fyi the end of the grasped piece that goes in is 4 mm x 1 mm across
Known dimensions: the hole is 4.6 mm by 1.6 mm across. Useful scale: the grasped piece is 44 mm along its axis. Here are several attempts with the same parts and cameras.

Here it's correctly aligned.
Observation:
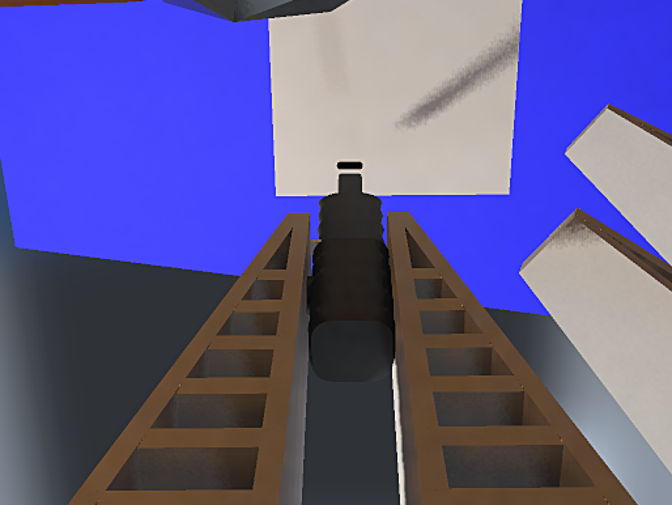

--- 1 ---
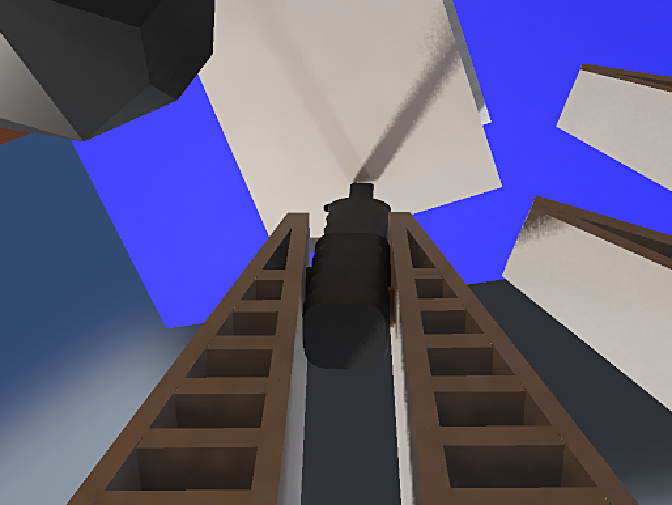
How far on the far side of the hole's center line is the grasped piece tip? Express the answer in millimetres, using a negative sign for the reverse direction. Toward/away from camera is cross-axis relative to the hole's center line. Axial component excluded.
-4.1

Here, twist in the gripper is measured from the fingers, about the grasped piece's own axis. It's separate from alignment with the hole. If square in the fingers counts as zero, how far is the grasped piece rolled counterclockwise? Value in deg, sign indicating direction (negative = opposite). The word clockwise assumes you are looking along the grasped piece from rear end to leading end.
-0.2

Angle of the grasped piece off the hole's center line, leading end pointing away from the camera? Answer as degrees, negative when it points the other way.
4.7

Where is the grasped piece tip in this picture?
(362, 185)

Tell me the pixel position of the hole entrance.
(336, 205)

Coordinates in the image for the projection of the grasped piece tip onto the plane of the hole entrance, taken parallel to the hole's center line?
(362, 184)

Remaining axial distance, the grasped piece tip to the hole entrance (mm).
0.3 mm

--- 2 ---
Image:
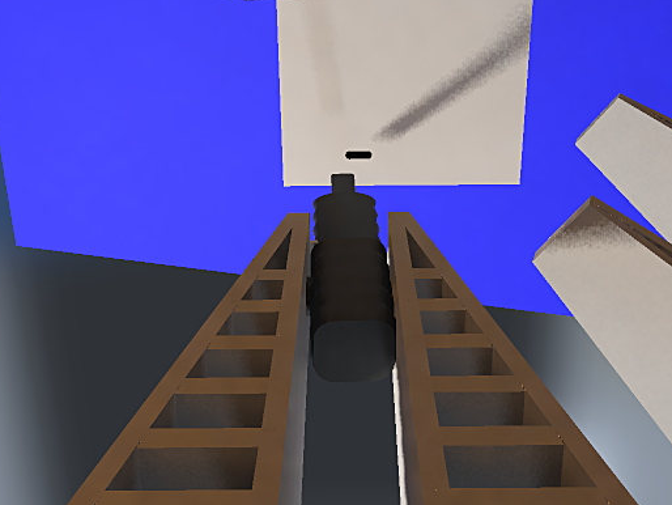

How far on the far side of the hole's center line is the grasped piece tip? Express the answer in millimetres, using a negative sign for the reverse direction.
2.5

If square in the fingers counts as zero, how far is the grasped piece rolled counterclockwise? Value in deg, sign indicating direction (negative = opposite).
0.0

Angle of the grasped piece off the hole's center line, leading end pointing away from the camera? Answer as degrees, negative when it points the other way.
0.0

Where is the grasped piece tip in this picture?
(342, 176)

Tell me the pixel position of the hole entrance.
(358, 155)

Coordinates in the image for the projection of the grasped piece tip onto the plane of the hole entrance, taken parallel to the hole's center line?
(342, 168)

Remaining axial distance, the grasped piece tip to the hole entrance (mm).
2.9 mm

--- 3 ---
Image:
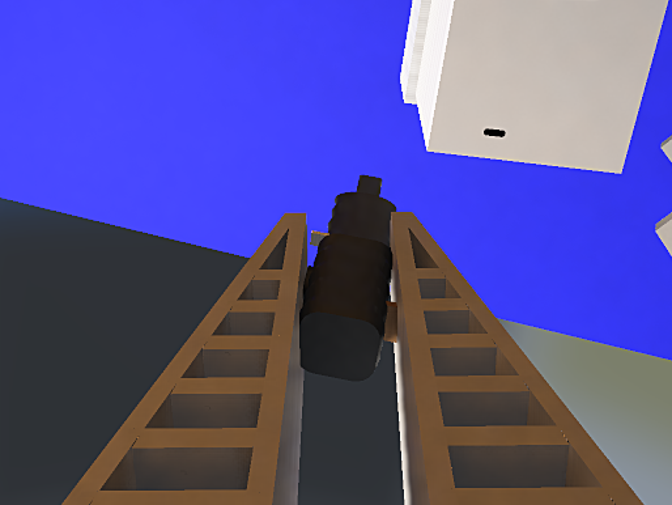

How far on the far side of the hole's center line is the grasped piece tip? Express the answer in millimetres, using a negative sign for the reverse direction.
-11.7

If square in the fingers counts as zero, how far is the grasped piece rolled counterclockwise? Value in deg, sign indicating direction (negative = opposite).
-8.6

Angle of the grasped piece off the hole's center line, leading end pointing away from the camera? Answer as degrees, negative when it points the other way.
2.8

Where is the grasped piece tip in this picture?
(370, 178)

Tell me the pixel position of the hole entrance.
(494, 132)

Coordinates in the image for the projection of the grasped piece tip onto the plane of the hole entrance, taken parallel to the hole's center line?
(366, 108)

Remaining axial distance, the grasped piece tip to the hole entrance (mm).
29.7 mm

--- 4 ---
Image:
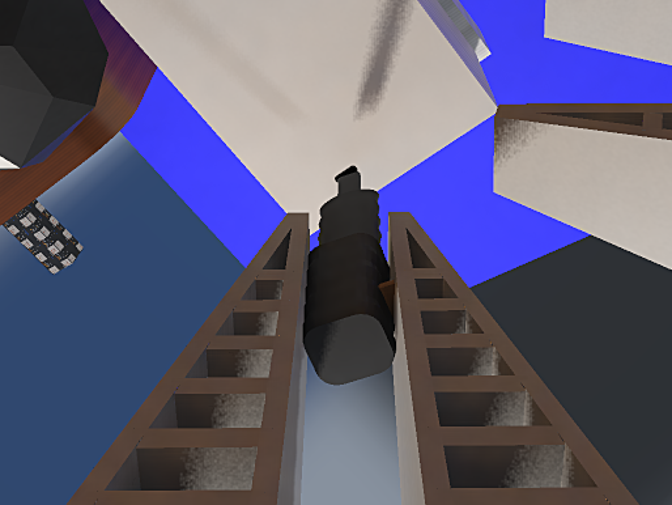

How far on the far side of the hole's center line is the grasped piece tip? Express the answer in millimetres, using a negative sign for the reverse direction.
-1.3

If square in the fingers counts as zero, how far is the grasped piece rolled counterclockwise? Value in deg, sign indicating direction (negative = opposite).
20.5

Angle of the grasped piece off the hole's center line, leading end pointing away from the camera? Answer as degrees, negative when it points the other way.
0.0

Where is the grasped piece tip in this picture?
(349, 176)

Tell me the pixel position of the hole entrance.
(346, 174)

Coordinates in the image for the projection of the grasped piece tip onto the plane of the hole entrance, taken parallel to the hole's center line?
(349, 167)

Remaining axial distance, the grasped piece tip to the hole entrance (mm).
3.4 mm

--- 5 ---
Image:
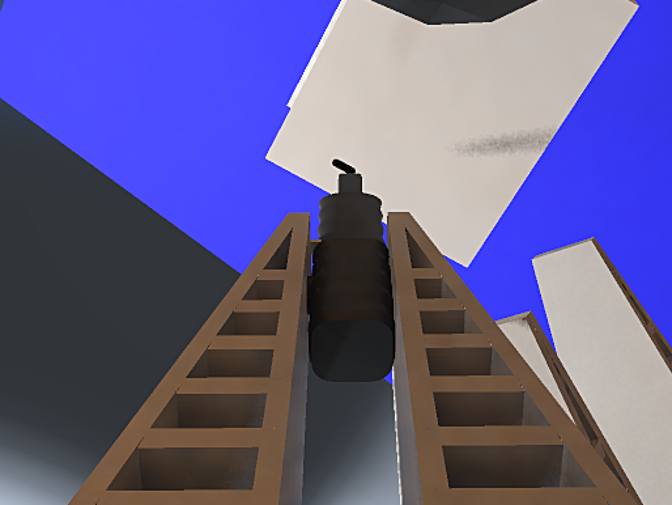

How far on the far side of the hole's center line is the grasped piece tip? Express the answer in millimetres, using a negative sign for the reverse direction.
-1.6

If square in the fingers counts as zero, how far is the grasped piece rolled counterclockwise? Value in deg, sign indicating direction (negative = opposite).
0.0

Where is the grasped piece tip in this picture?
(350, 176)

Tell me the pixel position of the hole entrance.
(343, 167)

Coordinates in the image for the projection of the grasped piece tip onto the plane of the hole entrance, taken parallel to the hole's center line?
(355, 162)

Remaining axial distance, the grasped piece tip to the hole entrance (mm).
5.7 mm

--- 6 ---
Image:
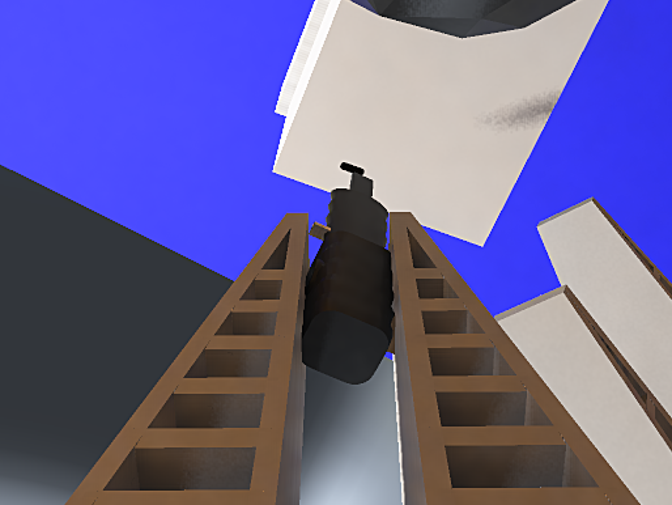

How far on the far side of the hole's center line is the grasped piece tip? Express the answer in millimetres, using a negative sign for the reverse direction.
-2.1

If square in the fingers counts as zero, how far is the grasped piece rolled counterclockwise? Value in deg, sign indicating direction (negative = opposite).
-24.7

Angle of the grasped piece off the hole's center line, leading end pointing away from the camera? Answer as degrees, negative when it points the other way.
0.5

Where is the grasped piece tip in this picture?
(362, 178)

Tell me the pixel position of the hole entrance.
(352, 169)

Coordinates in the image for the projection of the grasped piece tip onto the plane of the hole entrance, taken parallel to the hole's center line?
(363, 158)

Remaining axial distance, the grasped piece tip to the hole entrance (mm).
7.3 mm

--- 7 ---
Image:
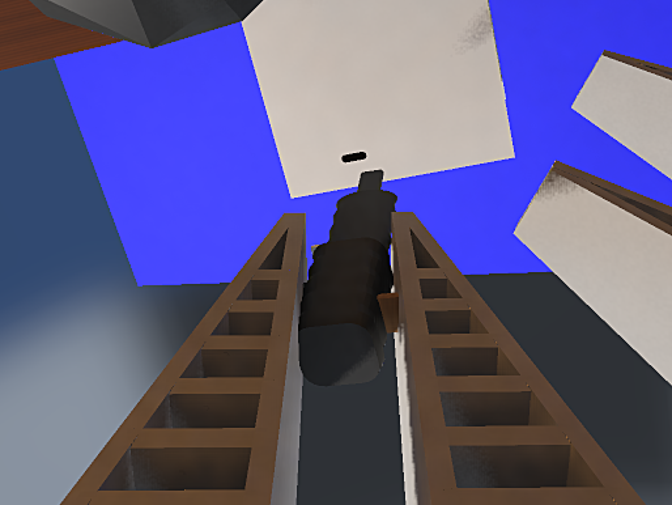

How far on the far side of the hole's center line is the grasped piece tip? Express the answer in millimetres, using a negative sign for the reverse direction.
-1.4

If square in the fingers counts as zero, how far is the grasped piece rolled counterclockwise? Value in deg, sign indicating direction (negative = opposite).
13.0

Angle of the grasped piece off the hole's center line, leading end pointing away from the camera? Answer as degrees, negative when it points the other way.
-1.4

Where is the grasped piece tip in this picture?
(372, 173)

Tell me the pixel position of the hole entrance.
(353, 157)

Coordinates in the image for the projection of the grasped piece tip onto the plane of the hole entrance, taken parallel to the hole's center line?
(372, 150)

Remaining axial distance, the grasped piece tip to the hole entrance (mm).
8.3 mm
